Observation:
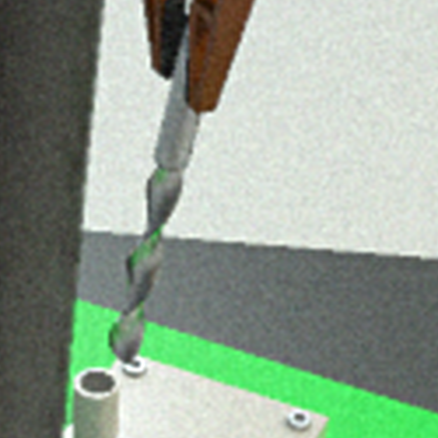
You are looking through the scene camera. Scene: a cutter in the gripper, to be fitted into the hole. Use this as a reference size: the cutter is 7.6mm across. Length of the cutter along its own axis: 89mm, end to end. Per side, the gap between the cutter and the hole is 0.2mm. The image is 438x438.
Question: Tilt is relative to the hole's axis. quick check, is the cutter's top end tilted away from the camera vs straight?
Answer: yes
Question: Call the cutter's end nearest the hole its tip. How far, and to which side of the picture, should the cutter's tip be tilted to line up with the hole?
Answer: 9° to the right
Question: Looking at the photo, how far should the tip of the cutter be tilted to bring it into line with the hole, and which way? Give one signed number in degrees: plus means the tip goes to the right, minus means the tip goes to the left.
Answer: 9°
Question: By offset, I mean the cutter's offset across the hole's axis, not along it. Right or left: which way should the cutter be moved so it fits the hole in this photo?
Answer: left
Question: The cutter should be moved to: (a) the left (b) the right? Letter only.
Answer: a
